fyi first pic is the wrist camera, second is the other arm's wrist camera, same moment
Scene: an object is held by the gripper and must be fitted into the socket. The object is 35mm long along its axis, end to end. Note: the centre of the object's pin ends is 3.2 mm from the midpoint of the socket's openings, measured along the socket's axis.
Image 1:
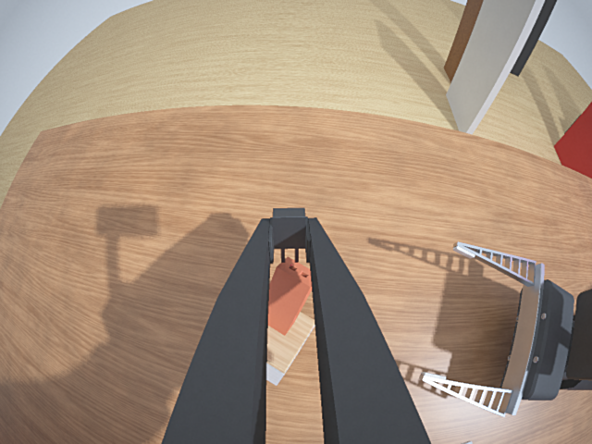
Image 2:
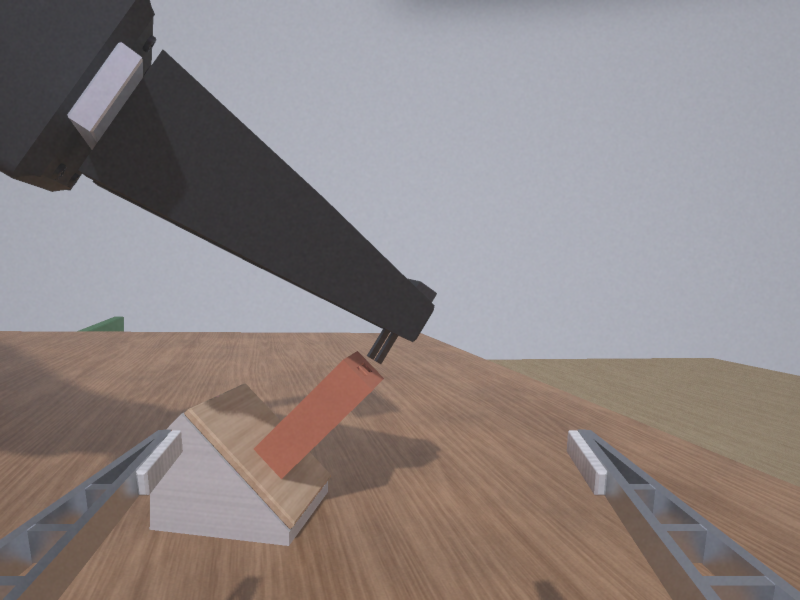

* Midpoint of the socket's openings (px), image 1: [298, 270]
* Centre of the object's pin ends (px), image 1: [289, 261]
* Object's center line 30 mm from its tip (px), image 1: [289, 219]
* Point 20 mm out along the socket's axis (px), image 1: [310, 244]
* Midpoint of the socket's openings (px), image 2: [364, 369]
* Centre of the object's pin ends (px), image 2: [373, 360]
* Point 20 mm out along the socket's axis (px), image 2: [401, 332]
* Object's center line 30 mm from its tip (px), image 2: [413, 294]
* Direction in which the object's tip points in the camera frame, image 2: [-0.52, 0.85, -0.11]
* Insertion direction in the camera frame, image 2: [-0.70, 0.70, 0.16]
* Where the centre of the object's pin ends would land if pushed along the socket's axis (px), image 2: [367, 365]
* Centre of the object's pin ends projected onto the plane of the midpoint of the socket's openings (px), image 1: [288, 265]
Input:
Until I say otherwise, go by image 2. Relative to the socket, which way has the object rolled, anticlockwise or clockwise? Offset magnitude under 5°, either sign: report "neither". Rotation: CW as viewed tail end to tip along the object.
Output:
Anticlockwise
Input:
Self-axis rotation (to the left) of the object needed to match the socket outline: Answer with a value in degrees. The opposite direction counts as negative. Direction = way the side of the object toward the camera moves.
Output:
28.8
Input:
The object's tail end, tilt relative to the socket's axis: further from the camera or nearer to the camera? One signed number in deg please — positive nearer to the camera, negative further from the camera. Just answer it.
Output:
-14.6
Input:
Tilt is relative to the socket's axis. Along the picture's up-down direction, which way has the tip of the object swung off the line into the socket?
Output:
Downward
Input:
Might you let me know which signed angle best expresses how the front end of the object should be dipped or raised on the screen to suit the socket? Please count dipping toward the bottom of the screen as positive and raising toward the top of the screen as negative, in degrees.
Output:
-14.3°
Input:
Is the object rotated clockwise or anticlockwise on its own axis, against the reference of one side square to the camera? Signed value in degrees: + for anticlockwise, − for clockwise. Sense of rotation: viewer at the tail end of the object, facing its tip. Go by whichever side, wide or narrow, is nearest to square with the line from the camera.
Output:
25.4
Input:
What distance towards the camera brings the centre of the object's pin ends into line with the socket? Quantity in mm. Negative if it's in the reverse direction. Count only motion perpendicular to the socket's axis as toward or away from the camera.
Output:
7.2
